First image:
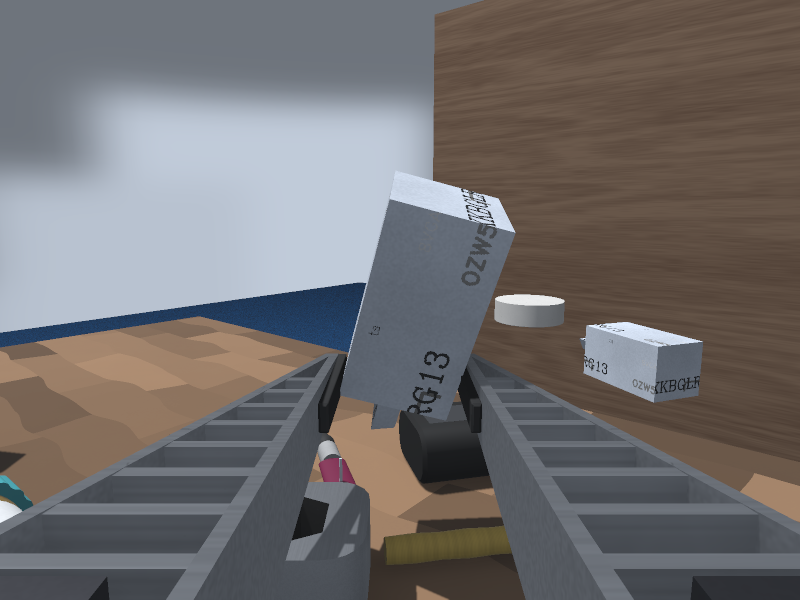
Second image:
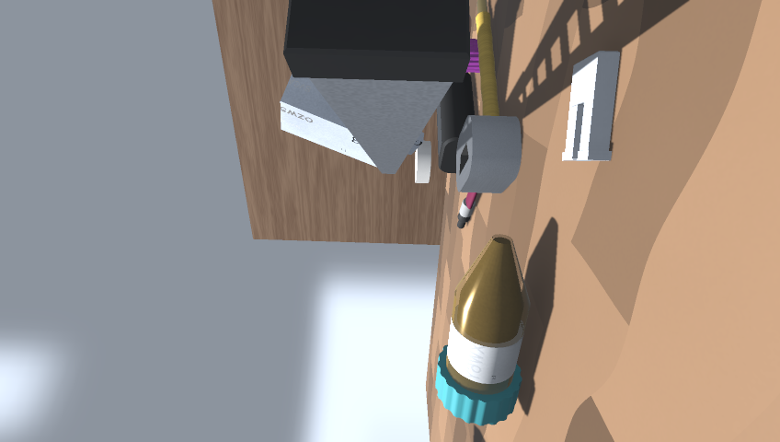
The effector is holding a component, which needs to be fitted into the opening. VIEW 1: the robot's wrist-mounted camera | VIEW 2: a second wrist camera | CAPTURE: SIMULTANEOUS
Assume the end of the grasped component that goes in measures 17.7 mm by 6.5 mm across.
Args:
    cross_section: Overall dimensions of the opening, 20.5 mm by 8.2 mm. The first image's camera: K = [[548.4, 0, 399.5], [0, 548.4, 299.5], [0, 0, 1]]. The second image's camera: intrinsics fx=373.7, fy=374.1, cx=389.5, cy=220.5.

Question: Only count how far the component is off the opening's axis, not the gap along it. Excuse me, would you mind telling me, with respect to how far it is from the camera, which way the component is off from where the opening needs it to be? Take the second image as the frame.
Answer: Too far from the camera

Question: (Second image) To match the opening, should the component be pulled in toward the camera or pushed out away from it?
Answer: Pulled in

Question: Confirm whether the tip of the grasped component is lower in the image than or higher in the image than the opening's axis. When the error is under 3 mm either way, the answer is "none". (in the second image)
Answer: Higher

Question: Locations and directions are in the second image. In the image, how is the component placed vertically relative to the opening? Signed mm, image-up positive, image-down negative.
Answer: +5.9 mm

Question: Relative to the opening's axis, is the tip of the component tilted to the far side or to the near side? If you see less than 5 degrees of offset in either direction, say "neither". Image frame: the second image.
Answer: Far side

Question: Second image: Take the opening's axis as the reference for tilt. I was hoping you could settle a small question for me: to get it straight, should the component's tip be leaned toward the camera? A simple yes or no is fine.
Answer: Yes

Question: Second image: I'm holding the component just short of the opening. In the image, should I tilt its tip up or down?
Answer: Up

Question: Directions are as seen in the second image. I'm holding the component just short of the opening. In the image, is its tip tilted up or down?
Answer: Down
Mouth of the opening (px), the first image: (309, 517)
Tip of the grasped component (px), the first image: (384, 413)
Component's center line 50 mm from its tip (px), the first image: (433, 252)
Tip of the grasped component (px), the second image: (418, 143)
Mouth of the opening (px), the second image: (463, 158)
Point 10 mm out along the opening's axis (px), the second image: (439, 157)
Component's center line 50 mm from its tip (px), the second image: (320, 102)
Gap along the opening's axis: 16.9 mm
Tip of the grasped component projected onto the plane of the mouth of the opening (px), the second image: (453, 144)
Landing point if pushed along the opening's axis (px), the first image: (384, 469)

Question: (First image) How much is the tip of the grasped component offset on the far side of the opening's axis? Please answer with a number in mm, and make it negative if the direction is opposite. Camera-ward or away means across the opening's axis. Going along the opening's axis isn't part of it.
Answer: +23.4

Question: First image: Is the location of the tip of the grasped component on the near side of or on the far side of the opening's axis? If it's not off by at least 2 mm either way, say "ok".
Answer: Far side

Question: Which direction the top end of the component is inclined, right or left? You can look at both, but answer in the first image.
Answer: It is inclined to the right.

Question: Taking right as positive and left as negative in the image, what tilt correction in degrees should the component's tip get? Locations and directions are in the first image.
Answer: 13°
